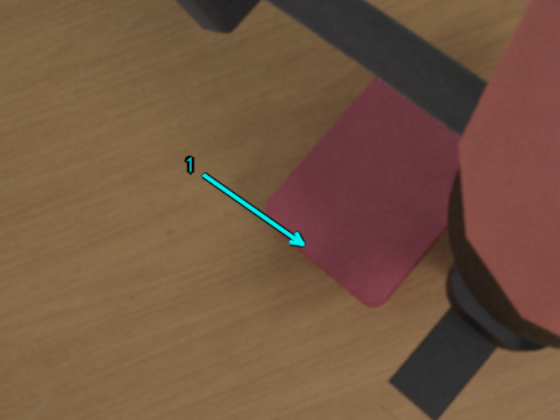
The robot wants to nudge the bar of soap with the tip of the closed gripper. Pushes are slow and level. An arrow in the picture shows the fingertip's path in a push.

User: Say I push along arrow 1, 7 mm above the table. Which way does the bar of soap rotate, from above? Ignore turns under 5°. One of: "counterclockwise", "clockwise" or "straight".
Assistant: counterclockwise
